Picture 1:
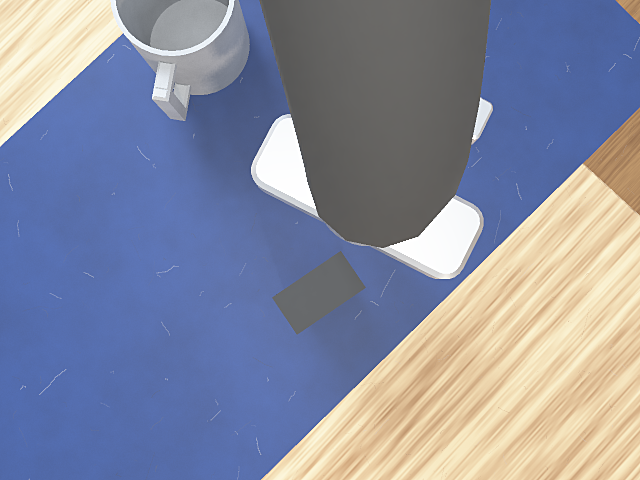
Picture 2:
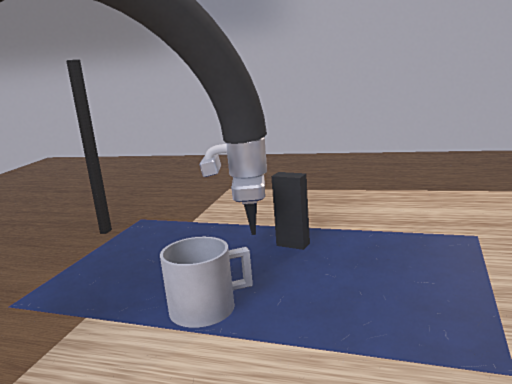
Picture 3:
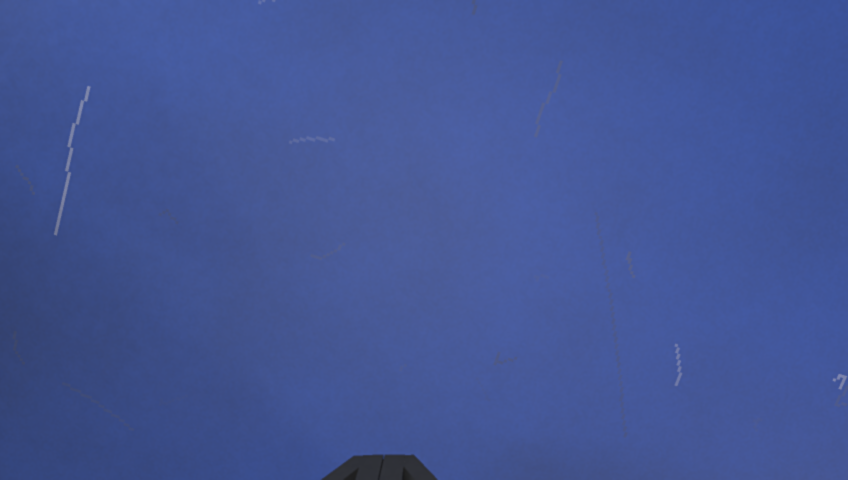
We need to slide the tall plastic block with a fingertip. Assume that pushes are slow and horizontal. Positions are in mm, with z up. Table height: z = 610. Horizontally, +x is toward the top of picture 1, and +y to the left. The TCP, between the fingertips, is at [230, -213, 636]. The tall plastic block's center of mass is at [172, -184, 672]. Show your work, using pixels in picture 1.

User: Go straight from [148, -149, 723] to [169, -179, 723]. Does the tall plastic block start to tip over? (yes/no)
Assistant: Center of mass: [318, 289]
Path: [262, 330] to [311, 296]
The push is 113 mm up, and the edge of the base is 25 mm past the center of mass.
Tipping takes table friction over about 0.2, and most tables have more.
Answer: yes
